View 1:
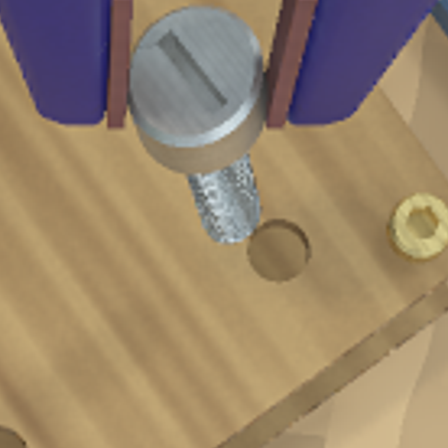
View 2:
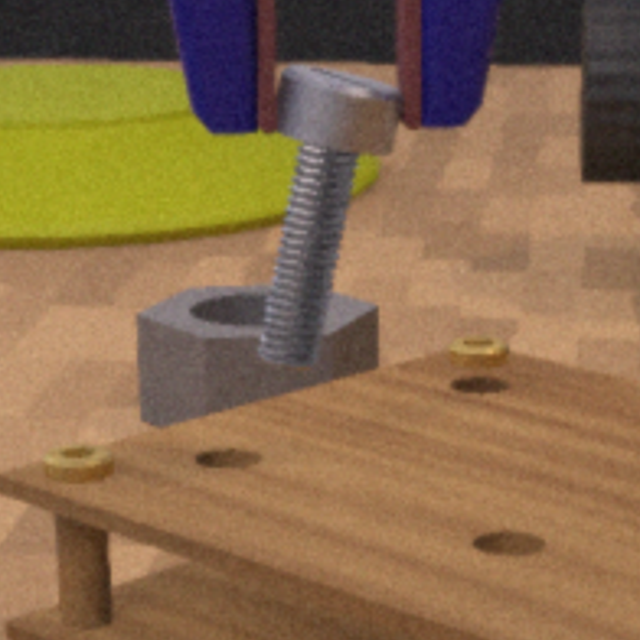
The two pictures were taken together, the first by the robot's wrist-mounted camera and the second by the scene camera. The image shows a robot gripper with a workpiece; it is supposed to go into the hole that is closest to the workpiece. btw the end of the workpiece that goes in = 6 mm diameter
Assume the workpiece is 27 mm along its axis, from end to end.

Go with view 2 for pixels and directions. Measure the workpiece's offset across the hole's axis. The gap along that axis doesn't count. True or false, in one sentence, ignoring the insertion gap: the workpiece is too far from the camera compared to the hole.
True, it is too far from the camera.
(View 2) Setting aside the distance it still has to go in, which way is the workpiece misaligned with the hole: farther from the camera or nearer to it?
Farther
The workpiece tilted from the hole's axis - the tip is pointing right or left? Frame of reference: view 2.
left
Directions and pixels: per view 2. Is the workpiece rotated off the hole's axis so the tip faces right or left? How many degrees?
12° left
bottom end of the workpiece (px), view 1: (231, 214)
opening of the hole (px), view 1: (278, 250)
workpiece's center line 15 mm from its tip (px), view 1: (210, 141)
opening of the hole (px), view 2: (228, 458)
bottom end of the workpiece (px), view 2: (286, 361)
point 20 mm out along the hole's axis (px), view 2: (222, 251)
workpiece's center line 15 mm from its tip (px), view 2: (318, 205)
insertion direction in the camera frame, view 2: [0.00, 0.93, 0.38]
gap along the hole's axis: 9.2 mm
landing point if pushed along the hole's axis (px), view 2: (288, 454)
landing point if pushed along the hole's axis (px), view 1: (222, 254)
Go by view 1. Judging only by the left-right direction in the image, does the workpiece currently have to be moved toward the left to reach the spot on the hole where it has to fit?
No
